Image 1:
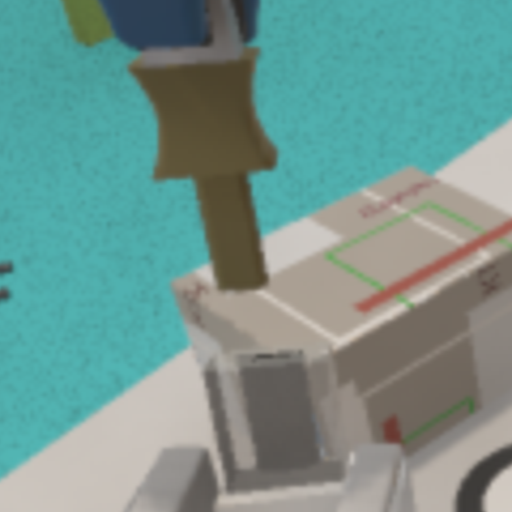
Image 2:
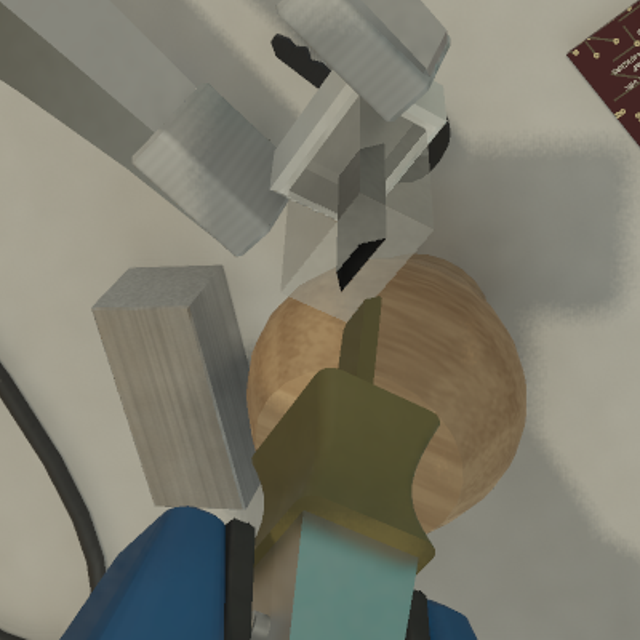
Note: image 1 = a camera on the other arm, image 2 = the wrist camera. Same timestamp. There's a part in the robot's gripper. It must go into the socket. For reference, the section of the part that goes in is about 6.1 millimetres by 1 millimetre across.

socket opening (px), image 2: (355, 261)

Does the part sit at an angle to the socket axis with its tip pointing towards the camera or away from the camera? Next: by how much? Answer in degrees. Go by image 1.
5.3° away

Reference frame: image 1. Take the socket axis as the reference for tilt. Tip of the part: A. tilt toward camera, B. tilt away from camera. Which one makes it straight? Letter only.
A
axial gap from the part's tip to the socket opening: 8.4 mm

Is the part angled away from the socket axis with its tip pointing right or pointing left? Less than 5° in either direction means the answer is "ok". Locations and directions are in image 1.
ok

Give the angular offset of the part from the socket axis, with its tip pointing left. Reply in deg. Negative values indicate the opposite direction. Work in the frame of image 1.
-1.0
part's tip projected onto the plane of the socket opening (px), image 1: (255, 358)
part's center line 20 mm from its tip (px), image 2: (337, 496)
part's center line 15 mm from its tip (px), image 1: (217, 163)

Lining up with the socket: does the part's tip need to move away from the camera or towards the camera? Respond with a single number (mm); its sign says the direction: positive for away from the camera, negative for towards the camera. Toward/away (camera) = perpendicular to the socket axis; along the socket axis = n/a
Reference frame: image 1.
0.2
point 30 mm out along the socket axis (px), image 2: (353, 536)
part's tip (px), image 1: (243, 290)
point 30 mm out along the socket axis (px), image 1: (222, 99)
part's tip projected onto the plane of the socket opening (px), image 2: (360, 249)
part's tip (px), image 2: (359, 313)
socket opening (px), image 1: (268, 355)

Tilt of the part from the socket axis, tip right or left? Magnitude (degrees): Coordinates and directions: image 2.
4.6° right
